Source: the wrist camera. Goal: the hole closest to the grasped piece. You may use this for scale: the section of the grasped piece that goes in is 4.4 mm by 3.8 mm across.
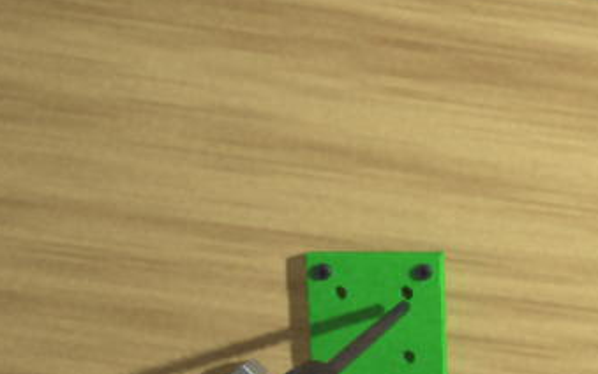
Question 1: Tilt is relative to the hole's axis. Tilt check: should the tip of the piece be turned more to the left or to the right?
left

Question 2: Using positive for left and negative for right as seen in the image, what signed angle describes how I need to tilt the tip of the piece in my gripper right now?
4°

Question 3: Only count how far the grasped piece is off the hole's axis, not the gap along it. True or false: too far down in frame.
True

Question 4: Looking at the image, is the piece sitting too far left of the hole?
No

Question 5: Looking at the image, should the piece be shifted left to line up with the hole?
Yes
